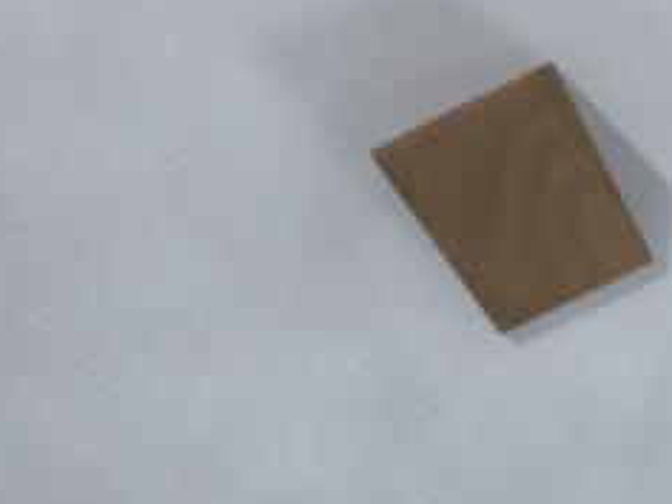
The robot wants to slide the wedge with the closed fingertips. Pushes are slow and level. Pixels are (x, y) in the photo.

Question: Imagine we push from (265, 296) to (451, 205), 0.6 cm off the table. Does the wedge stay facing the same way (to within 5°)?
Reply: Yes.
